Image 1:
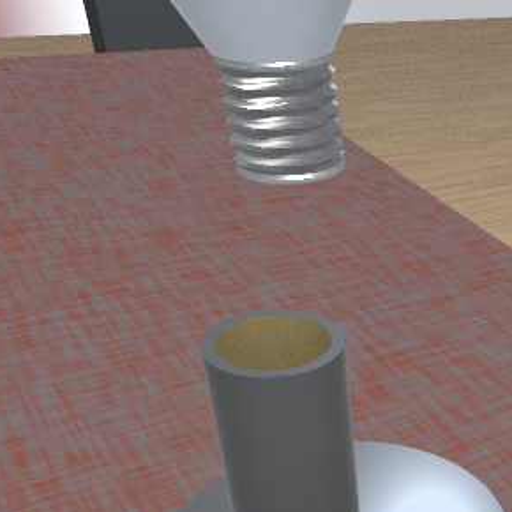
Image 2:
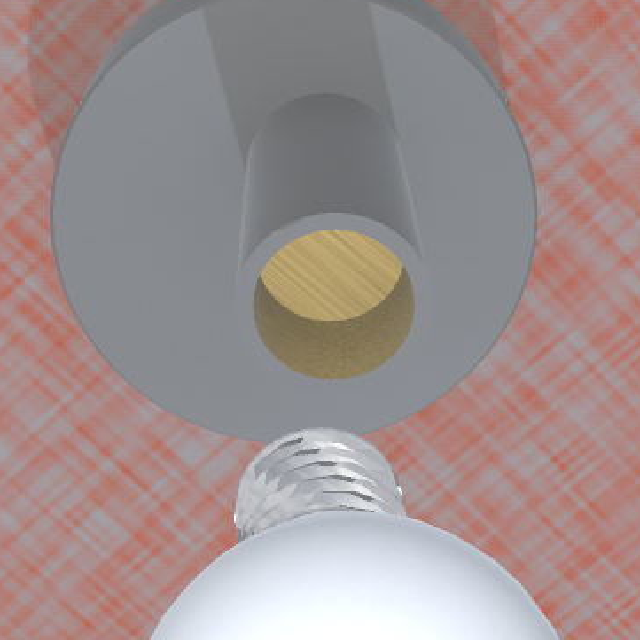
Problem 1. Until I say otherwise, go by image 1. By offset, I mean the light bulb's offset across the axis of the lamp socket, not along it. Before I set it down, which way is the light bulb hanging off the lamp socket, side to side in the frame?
Right

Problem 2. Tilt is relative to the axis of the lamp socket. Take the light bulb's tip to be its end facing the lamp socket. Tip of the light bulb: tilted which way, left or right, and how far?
3° to the right

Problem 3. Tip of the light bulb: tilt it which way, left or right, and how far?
3° to the left

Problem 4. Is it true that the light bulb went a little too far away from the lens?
Yes
